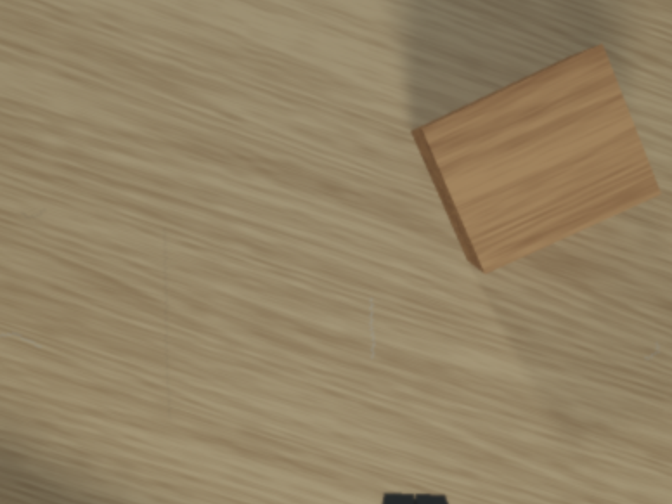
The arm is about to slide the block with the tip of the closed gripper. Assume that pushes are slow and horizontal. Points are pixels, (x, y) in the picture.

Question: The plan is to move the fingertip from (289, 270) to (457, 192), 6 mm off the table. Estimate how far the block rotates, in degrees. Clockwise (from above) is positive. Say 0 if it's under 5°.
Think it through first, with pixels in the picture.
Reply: In the picture, it goes mostly right.
The center of mass is at (529, 160). Projected to the push's height, it's at (522, 160).
The push's line passes through the center of mass.
Pushing right, through the center of mass, slides it with almost no turn.
Answer: 0
